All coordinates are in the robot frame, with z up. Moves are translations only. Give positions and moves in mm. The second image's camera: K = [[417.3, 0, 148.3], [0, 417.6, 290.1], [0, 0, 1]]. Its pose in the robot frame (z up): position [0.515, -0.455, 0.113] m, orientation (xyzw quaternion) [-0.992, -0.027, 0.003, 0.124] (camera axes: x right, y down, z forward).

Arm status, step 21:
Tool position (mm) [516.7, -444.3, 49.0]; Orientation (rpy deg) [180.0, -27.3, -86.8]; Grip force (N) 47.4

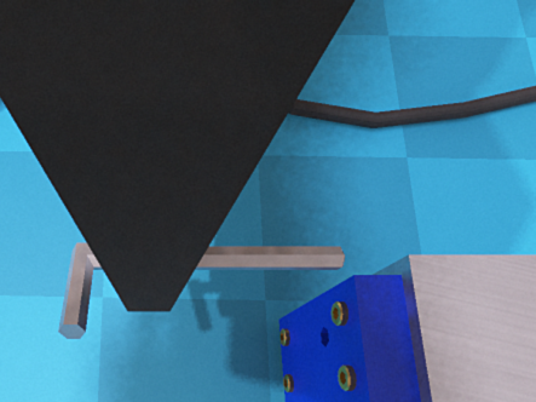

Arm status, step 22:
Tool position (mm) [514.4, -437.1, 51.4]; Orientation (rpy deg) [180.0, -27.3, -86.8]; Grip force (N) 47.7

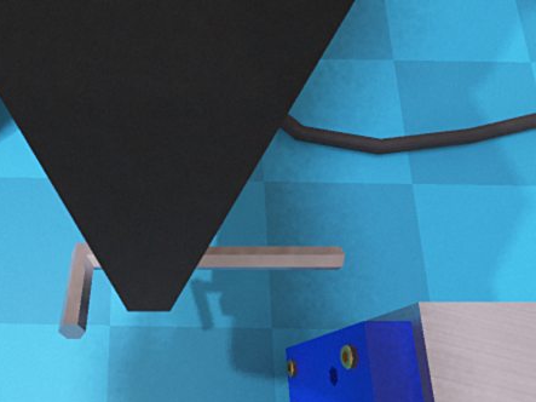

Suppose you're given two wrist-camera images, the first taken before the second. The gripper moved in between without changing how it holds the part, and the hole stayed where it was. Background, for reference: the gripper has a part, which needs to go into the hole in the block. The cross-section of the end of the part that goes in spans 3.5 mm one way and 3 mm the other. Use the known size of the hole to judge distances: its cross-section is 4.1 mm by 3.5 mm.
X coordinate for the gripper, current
514.4

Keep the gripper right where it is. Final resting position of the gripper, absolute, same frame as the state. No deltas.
[514.4, -437.1, 51.4]

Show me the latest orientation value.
[180.0, -27.3, -86.8]

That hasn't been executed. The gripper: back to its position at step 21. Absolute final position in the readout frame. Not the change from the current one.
[516.7, -444.3, 49.0]
